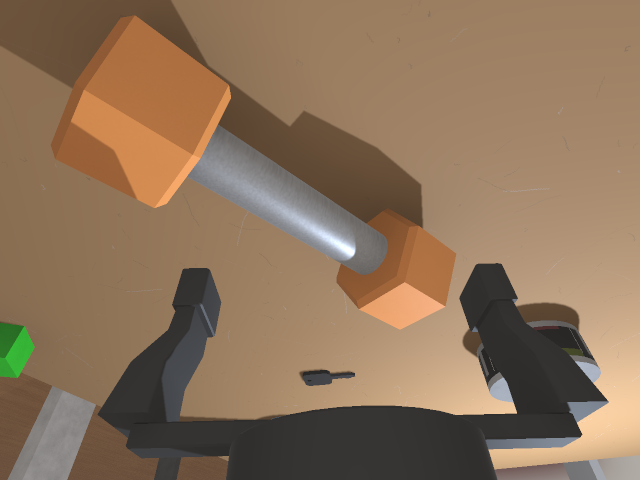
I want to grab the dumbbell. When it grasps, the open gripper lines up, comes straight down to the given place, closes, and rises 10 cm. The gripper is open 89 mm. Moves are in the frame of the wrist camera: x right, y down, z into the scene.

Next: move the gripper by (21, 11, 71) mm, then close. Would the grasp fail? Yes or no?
Yes
